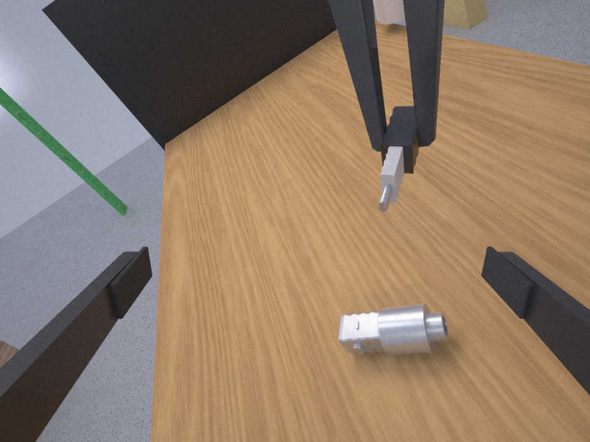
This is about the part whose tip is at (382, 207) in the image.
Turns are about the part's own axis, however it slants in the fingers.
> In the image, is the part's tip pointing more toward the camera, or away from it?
Toward
